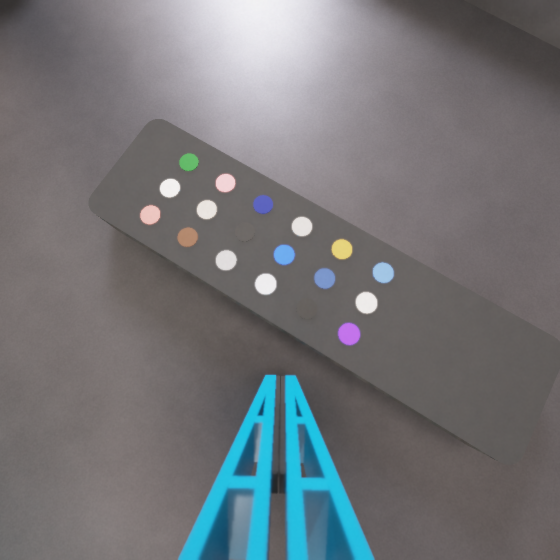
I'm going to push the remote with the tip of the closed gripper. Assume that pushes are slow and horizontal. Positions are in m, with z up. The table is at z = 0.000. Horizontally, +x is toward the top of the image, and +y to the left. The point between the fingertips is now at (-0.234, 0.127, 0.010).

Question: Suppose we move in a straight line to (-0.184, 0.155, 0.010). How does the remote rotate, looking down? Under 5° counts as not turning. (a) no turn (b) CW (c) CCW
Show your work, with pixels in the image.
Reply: The push goes from (280, 382) to (203, 241).
In the image, it goes mostly up.
The center of mass is at (312, 277).
The push's line passes left of the center of mass.
Pushing up, left of the center of mass, turns it clockwise.
Answer: b
